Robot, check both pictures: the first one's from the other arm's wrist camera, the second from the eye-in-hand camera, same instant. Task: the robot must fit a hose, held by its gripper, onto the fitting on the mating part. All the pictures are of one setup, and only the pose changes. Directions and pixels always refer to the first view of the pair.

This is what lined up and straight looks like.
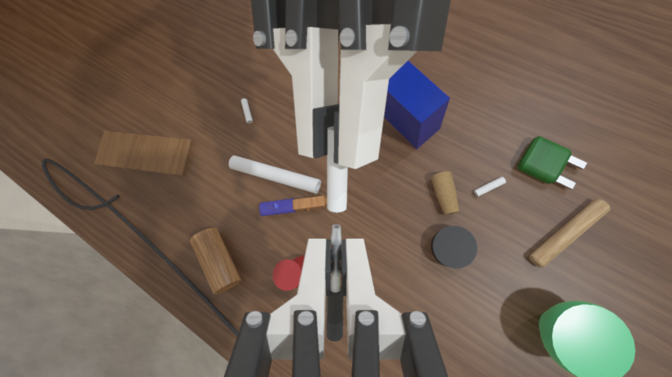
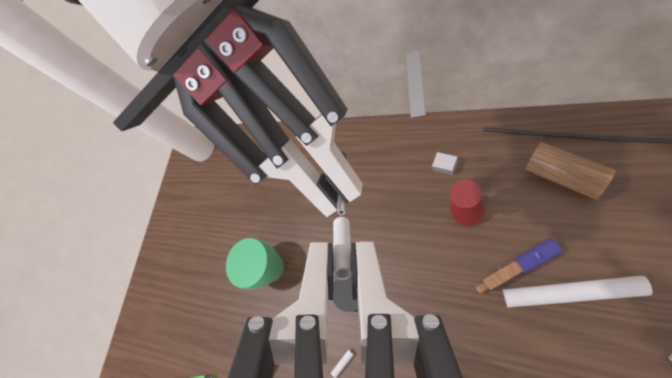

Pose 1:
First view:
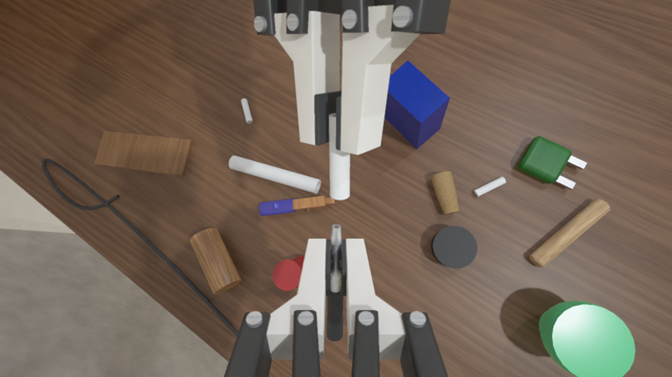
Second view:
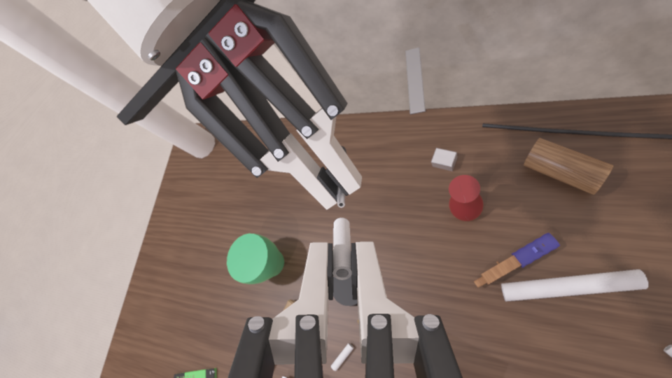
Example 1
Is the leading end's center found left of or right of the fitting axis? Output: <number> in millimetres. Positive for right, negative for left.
1.0
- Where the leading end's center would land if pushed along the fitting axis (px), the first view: [339, 224]
